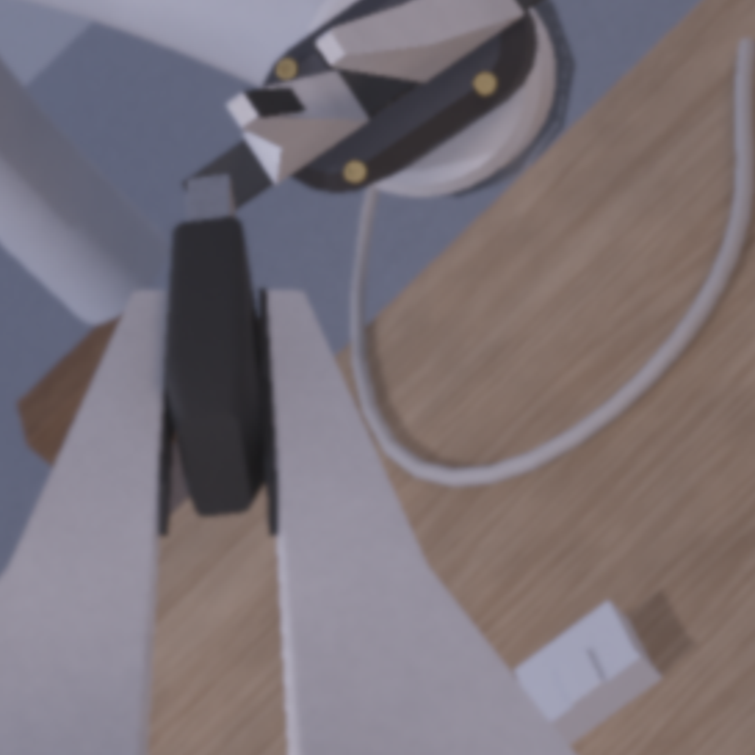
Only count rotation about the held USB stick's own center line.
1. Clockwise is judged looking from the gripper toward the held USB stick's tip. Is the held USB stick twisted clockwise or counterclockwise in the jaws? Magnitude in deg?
Counterclockwise, 8°
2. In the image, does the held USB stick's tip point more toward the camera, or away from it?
Away
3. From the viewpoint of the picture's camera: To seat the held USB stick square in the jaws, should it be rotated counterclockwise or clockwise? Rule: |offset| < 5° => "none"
Clockwise
